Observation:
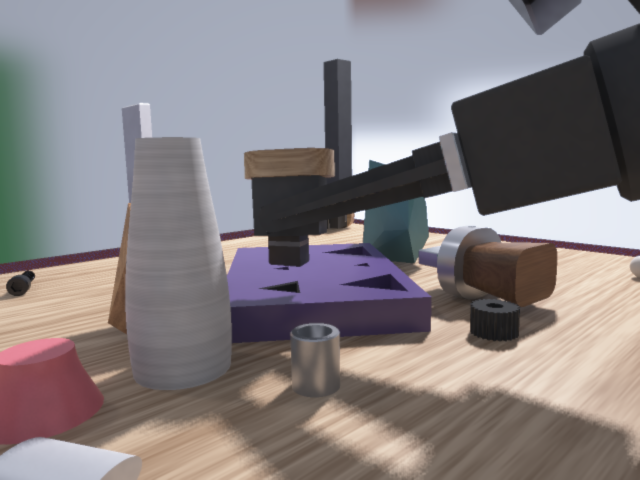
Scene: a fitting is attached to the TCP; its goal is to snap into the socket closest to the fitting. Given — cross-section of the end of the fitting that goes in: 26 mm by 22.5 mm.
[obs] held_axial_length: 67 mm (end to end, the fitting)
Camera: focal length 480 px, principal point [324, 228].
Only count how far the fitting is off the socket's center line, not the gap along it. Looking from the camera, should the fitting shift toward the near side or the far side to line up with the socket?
Far side
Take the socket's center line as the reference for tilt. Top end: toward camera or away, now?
away
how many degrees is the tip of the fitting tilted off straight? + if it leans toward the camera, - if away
+5.7°
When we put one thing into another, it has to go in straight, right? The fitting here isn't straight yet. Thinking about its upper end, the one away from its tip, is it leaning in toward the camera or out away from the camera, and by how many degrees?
Out away from the camera, 5.7 degrees.
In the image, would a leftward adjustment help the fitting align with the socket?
Yes
